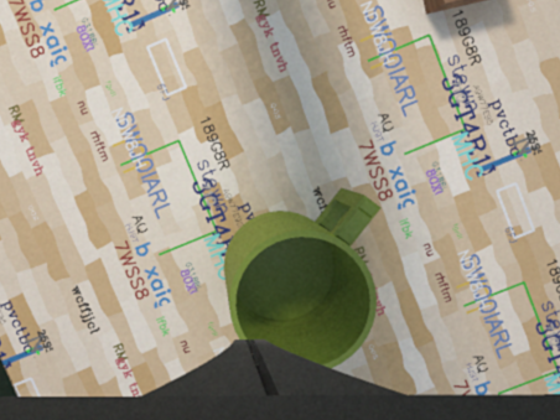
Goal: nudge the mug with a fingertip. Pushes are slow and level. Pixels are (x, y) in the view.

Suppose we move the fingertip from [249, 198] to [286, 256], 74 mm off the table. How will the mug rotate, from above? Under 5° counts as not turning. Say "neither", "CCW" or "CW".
neither

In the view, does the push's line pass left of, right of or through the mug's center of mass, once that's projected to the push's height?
Through it

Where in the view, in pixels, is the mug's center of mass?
[294, 272]

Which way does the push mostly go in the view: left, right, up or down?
down
